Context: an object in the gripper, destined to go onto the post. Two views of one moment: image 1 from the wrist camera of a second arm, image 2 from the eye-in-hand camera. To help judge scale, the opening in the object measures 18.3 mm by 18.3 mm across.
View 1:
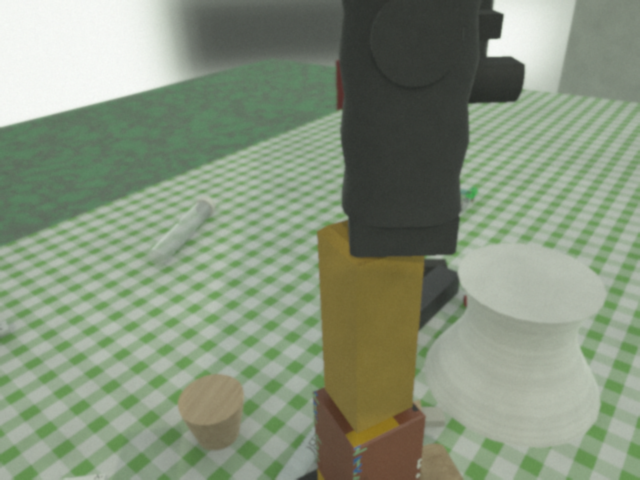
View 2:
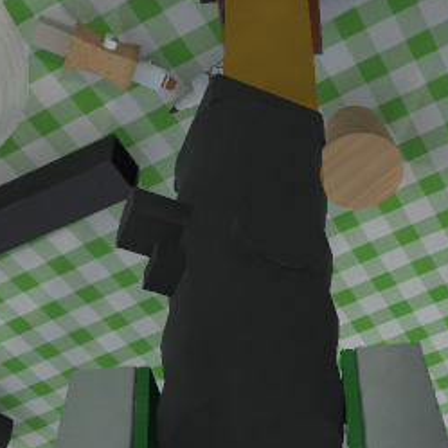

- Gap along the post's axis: 0 mm
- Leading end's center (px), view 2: (248, 140)
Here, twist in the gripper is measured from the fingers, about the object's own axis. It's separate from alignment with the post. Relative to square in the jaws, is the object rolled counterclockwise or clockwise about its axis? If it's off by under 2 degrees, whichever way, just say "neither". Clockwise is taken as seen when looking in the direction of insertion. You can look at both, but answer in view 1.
Clockwise
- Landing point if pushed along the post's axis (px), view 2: (248, 139)
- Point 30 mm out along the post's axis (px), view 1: (371, 98)
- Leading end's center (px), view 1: (397, 230)
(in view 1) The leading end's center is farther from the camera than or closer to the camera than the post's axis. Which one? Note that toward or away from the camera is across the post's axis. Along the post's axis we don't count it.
Closer
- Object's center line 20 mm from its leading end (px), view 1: (401, 146)
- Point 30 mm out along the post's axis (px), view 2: (279, 258)
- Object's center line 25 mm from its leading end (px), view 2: (248, 224)
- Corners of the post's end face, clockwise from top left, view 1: (328, 225), (378, 210), (413, 234), (359, 252)
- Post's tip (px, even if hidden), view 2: (275, 156)
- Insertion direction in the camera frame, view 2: [-0.06, -0.75, 0.66]
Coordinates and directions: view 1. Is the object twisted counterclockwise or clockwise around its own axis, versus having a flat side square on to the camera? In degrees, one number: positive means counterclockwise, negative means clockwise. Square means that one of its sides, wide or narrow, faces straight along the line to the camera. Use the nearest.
8
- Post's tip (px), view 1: (369, 229)
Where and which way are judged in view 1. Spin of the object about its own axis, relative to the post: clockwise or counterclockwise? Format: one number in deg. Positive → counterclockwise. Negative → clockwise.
-29
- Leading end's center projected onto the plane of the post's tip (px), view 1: (397, 232)
